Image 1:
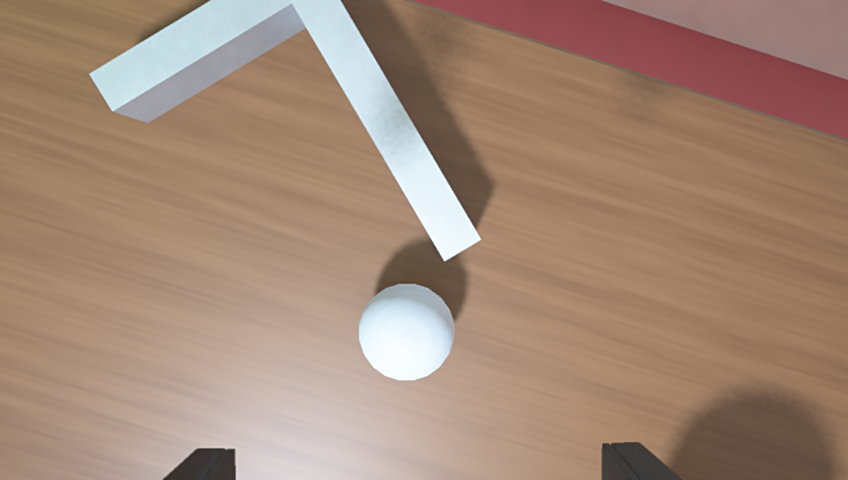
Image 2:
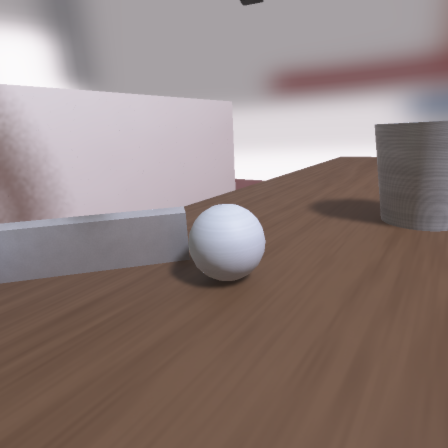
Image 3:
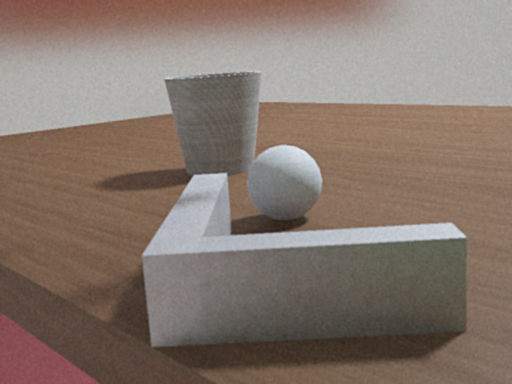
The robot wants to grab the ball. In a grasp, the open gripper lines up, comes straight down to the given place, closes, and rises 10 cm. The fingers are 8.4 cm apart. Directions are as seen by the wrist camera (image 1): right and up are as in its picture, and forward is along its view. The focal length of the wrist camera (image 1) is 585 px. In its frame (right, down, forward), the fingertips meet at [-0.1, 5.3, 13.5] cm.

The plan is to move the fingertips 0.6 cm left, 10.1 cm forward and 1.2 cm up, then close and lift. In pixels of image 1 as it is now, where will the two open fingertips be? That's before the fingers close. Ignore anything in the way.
[301, 344] and [509, 342]

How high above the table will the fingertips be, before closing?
5.3 cm

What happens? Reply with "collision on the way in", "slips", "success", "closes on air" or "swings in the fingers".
closes on air
